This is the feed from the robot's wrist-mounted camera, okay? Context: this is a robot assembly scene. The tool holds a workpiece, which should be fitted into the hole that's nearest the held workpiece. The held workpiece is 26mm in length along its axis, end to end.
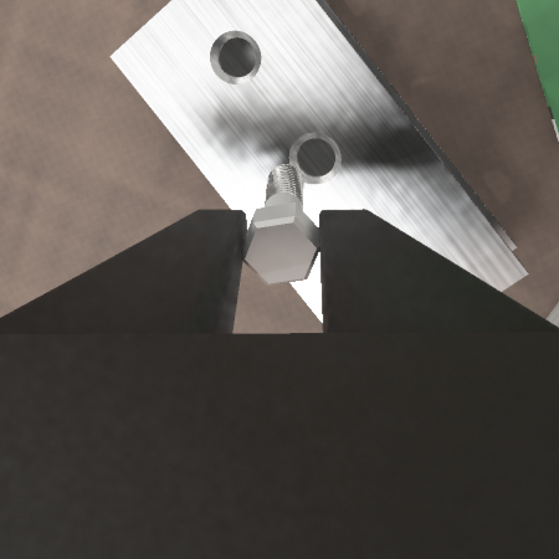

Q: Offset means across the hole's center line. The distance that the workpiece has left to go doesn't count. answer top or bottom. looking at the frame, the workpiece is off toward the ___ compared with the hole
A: bottom
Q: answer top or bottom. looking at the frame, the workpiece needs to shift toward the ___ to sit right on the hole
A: top
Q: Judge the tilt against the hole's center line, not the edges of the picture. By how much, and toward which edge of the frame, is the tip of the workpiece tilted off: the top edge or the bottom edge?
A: 10° toward the top edge
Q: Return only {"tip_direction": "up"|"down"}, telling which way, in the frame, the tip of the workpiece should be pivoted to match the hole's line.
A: {"tip_direction": "down"}
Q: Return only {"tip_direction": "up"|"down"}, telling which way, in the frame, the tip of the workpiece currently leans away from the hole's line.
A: {"tip_direction": "up"}
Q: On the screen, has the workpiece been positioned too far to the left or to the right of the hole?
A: It has been positioned too far to the left.
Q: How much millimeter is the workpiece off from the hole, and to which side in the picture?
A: 4.6 mm to the left
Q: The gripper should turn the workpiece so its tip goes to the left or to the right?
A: So the tip goes to the right.
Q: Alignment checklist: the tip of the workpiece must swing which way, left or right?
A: right
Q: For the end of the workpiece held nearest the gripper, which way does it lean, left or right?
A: right
